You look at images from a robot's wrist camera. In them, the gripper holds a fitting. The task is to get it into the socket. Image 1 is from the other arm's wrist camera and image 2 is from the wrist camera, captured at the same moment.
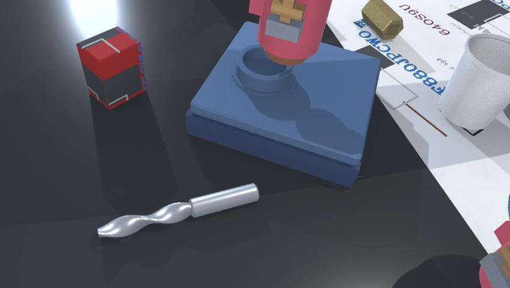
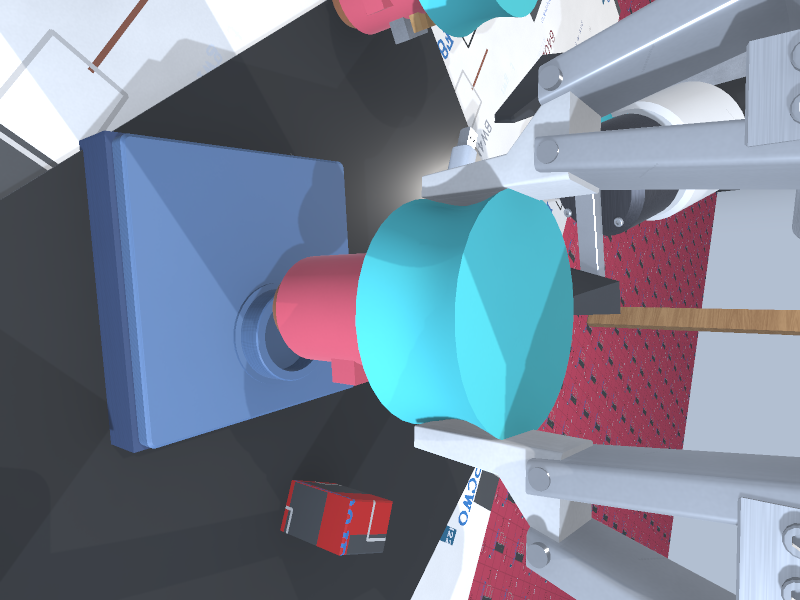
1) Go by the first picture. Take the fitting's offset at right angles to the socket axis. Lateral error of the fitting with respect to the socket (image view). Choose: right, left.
Right

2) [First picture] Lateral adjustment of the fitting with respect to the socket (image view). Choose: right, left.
Left

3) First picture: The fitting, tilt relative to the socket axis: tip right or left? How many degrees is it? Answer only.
0 degrees
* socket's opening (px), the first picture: (265, 60)
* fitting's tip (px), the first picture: (286, 51)
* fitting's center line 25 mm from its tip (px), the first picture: (294, 8)
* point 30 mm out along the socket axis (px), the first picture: (273, 10)
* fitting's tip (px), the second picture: (301, 307)
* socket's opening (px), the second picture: (295, 334)
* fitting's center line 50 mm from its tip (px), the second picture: (428, 311)
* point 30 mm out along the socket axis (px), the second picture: (361, 339)
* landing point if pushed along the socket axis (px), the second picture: (286, 306)
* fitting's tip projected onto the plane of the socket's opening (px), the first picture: (283, 63)
